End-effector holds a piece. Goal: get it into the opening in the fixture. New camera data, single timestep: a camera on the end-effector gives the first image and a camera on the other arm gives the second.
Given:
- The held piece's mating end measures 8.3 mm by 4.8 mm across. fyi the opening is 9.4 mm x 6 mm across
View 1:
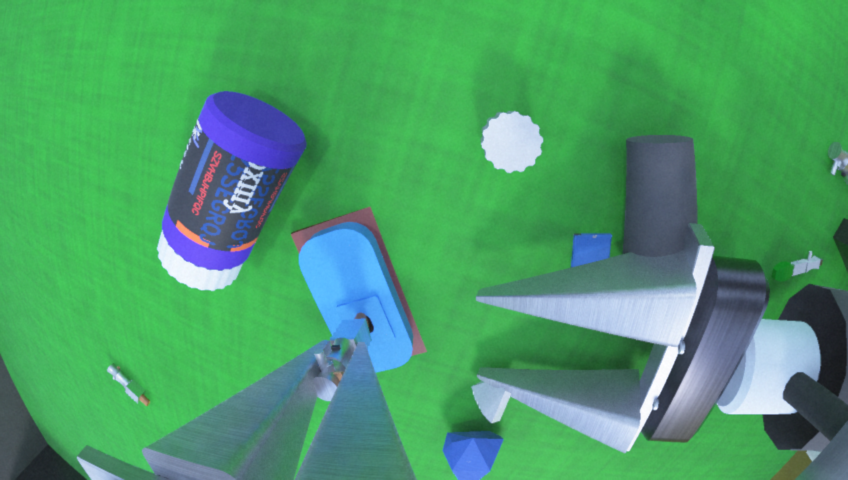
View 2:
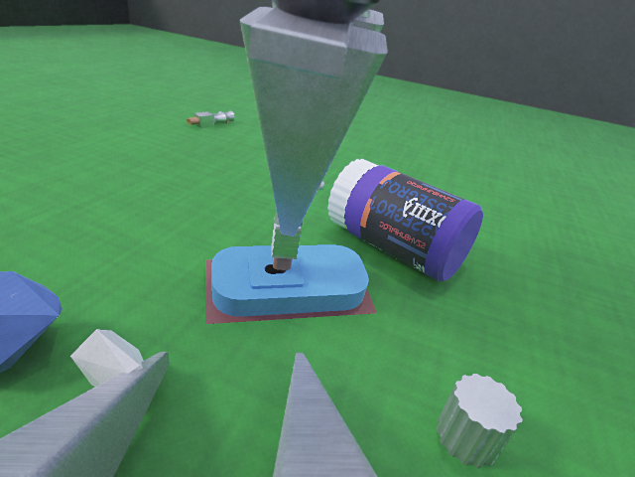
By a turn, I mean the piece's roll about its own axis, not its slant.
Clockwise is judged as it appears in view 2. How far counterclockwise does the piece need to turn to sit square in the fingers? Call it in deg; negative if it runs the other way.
-11
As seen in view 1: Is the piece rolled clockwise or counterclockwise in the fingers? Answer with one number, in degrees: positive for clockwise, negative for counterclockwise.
-11
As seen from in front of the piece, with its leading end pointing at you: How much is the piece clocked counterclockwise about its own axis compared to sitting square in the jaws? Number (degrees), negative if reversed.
-11
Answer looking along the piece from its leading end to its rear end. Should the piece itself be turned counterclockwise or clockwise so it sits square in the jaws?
counterclockwise
